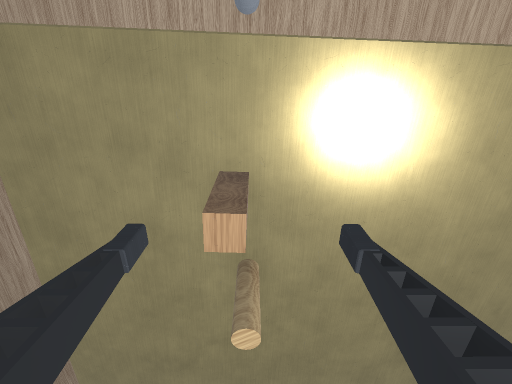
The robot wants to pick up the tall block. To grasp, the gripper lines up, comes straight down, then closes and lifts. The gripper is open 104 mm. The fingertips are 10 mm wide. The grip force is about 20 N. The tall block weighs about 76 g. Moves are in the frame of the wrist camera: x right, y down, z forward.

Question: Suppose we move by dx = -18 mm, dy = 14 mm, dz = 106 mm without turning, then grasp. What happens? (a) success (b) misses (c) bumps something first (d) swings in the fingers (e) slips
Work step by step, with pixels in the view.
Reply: Open fingertips: (176, 229) and (284, 229)
Their height above the table: 66 mm
Way in: clear.
The fingers overlap it by 39 mm from their tips.
Width at the pads: 33 mm
Once gripped, the pads press on it head-on.
Weight: about 76 g
Center of mass: (230, 205), 18 mm horizontally from the middle of where it's gripped
The pads can hold that.
Answer: a

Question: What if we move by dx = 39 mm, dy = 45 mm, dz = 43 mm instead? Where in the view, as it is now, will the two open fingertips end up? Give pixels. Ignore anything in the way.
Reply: (228, 286) and (373, 286)

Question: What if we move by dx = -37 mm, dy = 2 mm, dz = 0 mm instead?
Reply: (78, 237) and (272, 238)

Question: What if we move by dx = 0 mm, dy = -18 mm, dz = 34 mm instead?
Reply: (169, 199) and (323, 199)

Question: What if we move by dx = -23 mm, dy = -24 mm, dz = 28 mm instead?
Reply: (130, 190) and (289, 190)

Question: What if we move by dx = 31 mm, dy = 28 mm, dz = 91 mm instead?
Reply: (226, 247) and (340, 247)

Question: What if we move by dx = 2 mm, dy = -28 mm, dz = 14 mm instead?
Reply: (160, 183) and (334, 183)

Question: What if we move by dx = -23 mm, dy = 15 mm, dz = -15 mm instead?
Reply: (84, 270) and (302, 270)
